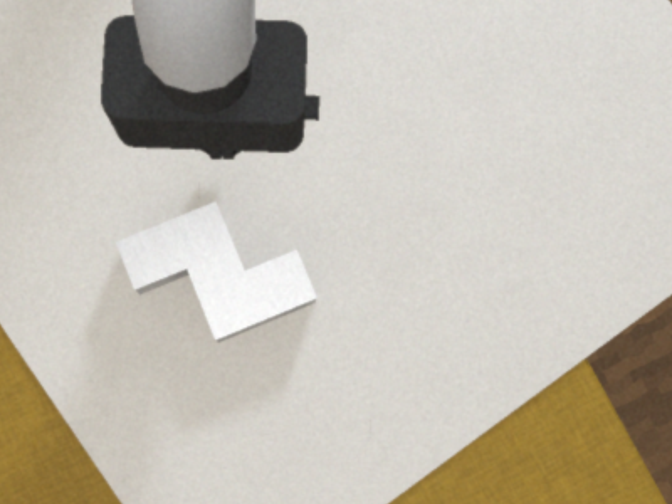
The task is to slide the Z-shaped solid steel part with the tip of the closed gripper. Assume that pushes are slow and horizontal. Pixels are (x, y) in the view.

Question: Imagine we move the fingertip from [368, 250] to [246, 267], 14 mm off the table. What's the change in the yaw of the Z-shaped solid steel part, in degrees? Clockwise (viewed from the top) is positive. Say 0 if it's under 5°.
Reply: 0
